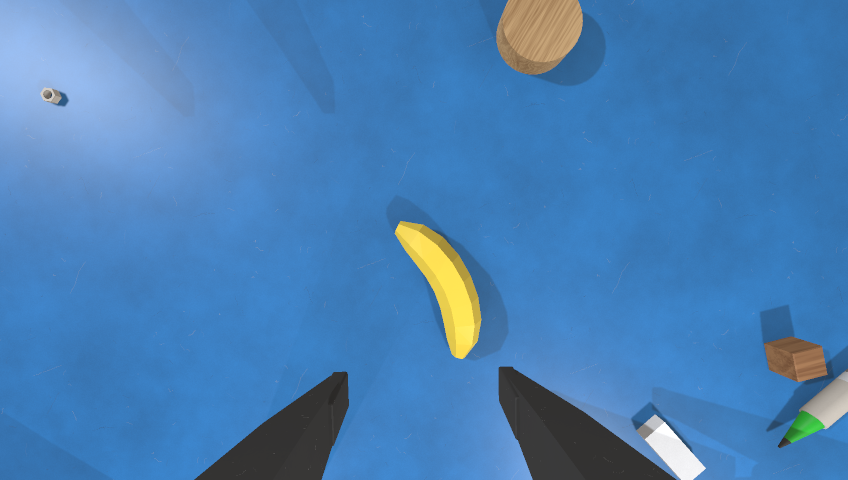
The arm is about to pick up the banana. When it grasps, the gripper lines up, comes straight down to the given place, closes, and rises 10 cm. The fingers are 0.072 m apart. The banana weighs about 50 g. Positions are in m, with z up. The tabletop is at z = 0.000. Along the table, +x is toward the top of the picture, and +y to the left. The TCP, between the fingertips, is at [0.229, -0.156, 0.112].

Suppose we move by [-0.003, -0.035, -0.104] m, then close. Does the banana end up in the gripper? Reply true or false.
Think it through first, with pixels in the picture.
Open fingertips: [420, 328] and [513, 326]
Their height above the table: 0.008 m
Way in: clear.
The fingers overlap it by 0.017 m from their tips.
Width at the pads: 0.028 m
Once gripped, the pads press on it about 10° from head-on.
Weight: about 50 g
Center of mass: [446, 285], 0.033 m horizontally from the middle of where it's gripped
The pads can hold that.
Answer: true
